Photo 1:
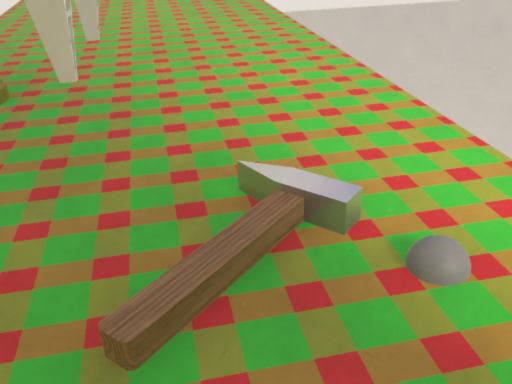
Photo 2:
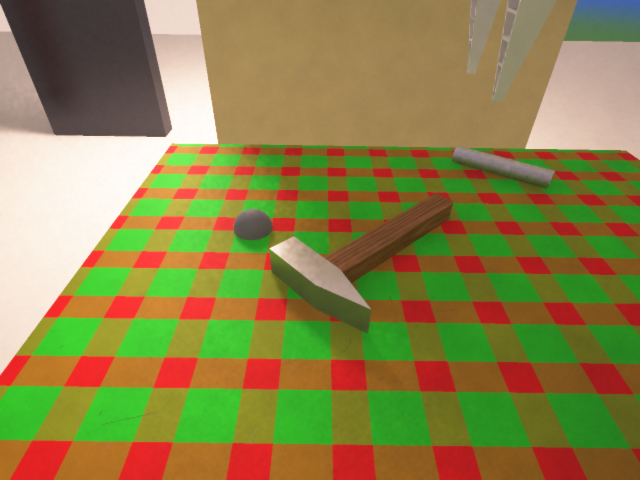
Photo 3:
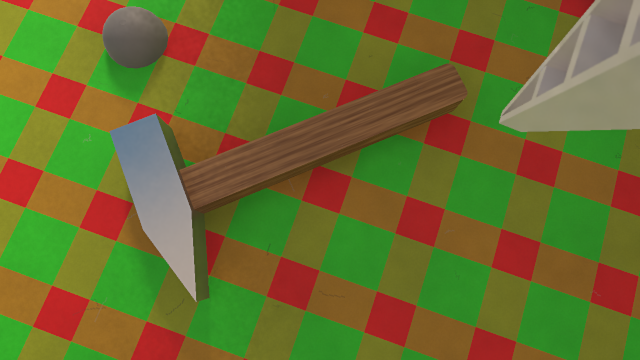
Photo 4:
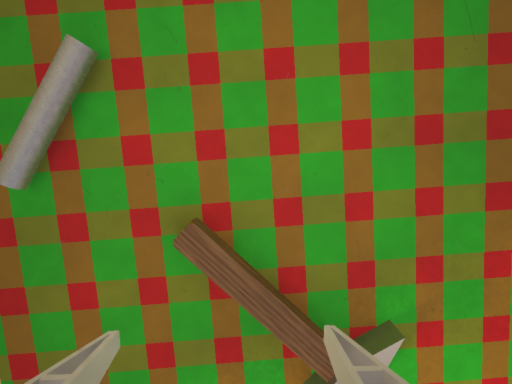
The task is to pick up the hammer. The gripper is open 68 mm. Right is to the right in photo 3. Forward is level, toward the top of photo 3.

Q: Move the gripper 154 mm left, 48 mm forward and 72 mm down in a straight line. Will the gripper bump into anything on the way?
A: No
